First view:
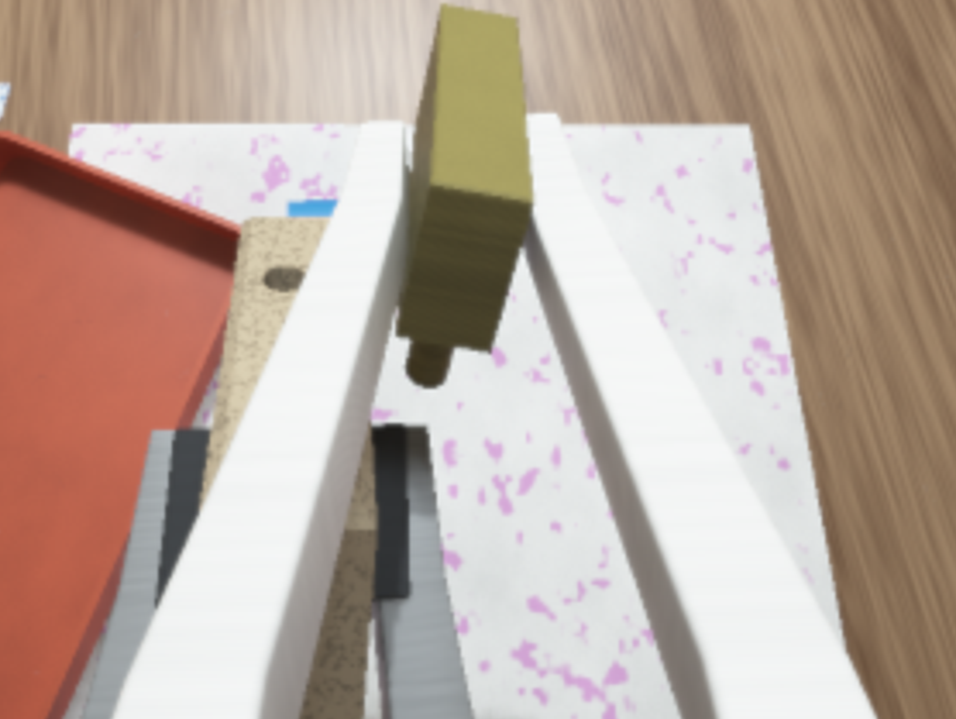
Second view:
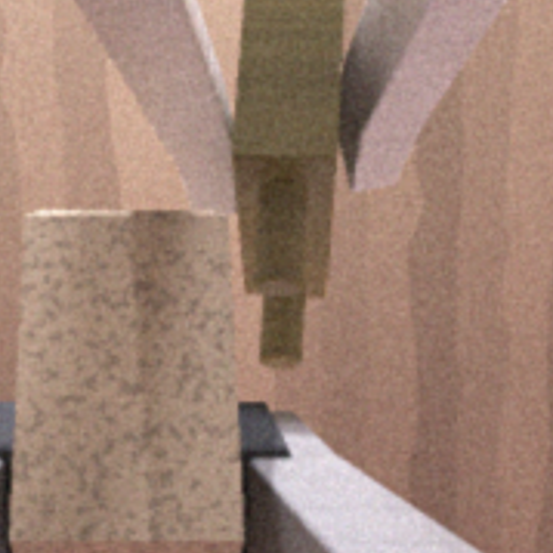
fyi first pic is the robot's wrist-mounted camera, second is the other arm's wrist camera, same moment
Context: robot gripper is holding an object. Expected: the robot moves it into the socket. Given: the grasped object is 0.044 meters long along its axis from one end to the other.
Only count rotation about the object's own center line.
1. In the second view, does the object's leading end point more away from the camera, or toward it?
toward
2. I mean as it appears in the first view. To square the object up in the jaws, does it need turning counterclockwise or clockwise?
counterclockwise
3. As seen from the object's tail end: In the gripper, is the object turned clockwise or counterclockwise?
clockwise
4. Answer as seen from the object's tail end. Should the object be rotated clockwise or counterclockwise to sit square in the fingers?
counterclockwise
